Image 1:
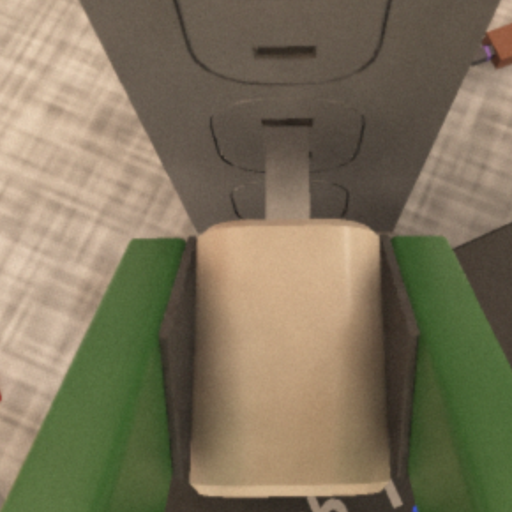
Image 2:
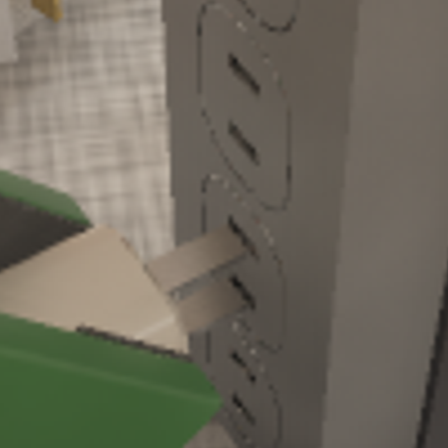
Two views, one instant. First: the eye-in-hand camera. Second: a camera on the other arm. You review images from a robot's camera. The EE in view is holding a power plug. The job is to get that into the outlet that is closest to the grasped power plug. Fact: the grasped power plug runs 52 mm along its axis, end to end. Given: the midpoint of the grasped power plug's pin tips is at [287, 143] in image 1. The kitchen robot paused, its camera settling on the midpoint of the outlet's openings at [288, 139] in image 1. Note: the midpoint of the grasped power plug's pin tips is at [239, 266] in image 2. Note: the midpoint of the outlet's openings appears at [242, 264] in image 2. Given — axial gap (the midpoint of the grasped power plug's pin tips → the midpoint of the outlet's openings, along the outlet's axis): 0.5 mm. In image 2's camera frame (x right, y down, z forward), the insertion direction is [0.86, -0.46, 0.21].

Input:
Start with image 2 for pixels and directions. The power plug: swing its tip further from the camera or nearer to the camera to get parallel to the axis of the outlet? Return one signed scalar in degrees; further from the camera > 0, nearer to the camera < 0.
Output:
0
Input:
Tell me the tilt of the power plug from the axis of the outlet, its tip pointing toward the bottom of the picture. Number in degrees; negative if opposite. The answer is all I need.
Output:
0
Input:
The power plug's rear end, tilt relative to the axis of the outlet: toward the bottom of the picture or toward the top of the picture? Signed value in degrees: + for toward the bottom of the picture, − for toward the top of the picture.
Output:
0
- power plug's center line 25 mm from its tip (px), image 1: [289, 298]
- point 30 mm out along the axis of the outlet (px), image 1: [289, 327]
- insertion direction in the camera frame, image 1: [-0.01, -0.96, 0.28]
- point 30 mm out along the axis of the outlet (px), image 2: [73, 349]
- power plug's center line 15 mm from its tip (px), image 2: [155, 308]
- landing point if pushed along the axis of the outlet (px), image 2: [242, 264]
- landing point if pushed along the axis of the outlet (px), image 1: [287, 139]
